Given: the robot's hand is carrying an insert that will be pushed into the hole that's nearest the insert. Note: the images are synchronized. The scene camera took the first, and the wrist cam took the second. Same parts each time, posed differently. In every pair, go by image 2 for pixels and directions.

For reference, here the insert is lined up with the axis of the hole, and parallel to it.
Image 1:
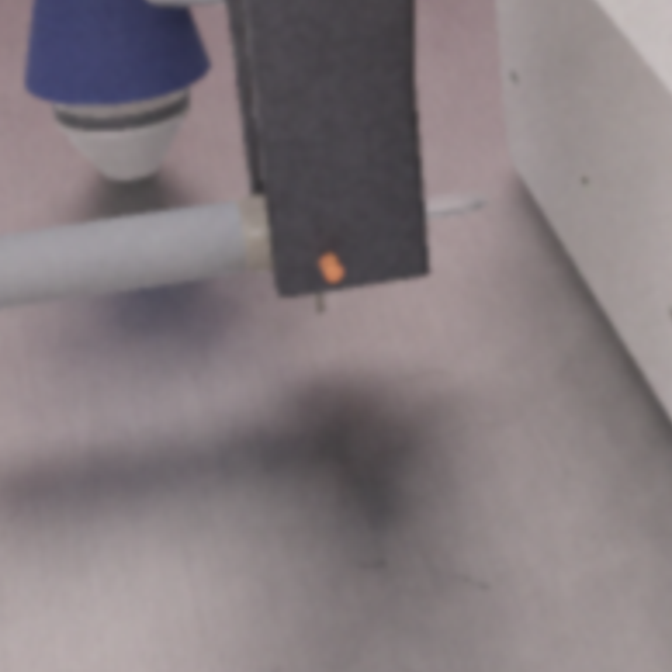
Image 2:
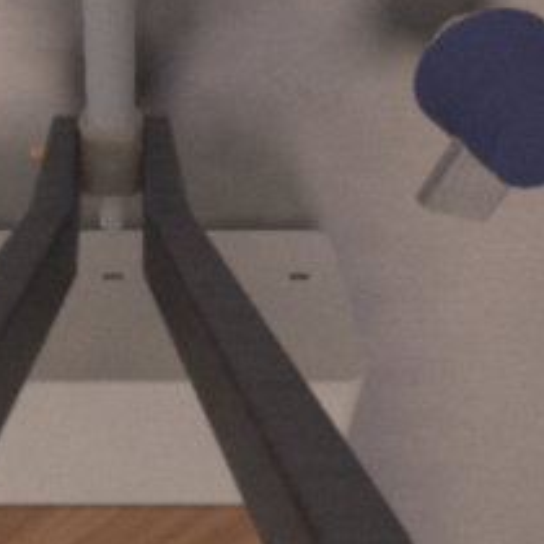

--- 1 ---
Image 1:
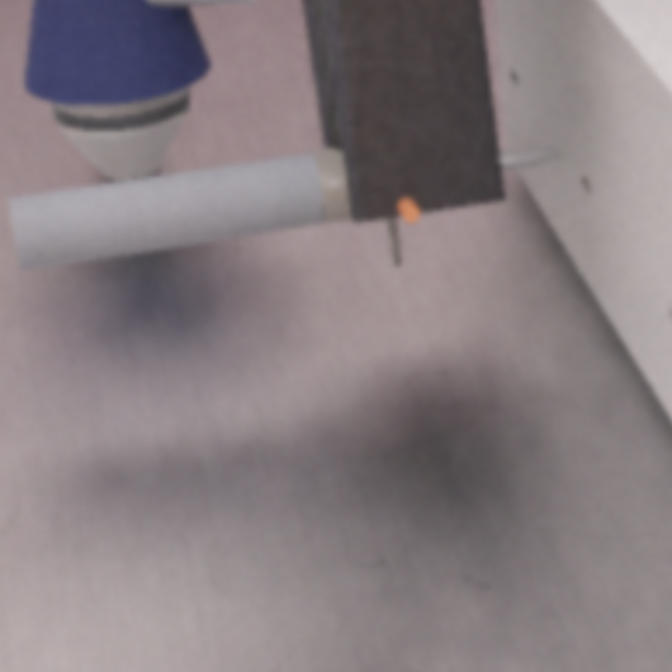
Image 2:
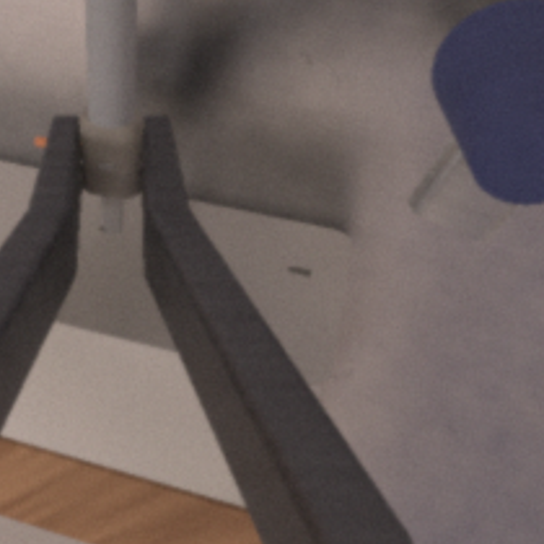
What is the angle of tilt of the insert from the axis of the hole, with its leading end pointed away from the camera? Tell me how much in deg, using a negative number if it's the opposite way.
0
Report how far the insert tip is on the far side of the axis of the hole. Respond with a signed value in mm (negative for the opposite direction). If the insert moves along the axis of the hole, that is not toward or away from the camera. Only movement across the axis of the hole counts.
-3.8
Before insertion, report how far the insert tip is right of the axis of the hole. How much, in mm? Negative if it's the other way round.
0.3
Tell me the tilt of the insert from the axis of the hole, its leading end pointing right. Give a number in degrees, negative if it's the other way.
0
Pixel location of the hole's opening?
x=110, y=229
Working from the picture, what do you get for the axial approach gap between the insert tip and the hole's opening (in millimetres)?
2.1 mm

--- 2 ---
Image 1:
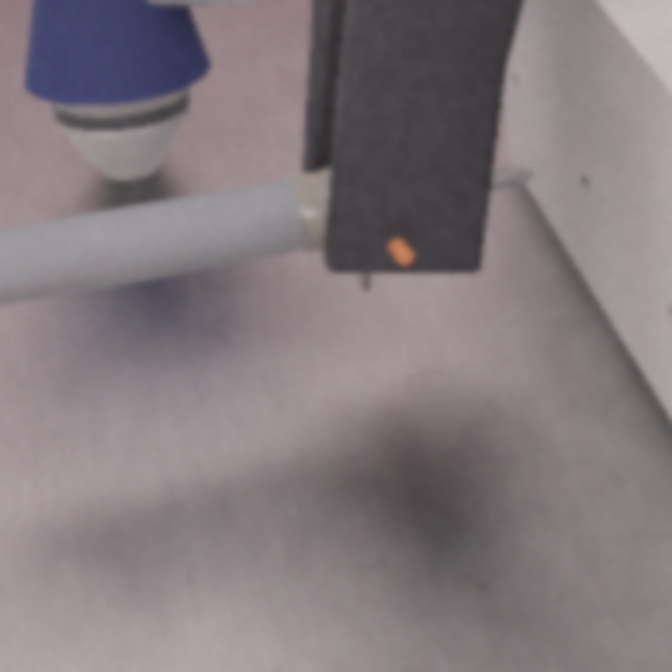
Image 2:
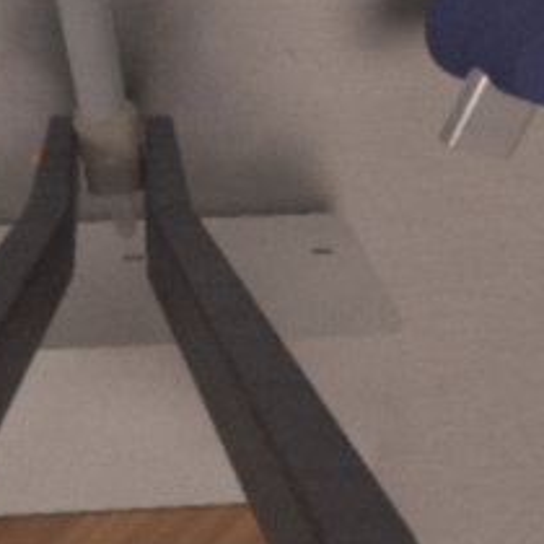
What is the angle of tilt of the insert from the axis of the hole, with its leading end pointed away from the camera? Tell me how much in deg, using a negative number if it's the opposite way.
2
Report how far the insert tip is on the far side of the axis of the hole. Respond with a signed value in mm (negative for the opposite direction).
-2.7
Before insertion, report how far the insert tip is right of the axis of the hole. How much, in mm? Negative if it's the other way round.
-1.1
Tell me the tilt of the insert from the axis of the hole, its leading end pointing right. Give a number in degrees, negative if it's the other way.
8
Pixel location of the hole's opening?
x=133, y=258
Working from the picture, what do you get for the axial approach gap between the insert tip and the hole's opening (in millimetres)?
6.0 mm

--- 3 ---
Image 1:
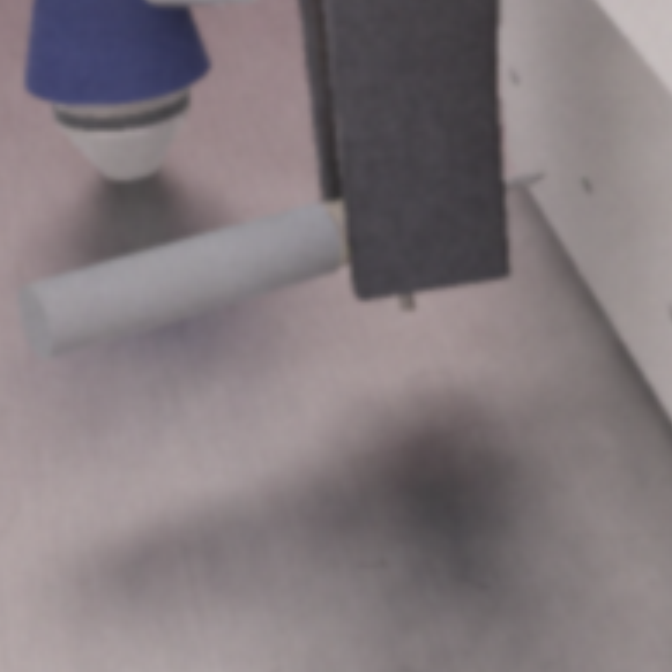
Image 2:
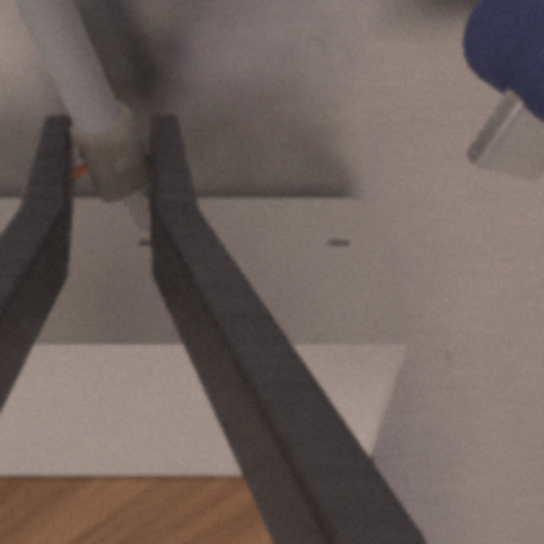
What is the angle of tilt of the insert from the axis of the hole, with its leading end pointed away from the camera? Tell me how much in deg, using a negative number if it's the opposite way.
1
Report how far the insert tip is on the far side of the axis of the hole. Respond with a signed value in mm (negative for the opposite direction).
-1.9
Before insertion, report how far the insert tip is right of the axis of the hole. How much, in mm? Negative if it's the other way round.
0.0
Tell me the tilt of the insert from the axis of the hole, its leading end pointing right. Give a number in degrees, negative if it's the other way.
19
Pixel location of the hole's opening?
x=148, y=242
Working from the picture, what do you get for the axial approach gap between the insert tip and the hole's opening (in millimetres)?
4.8 mm
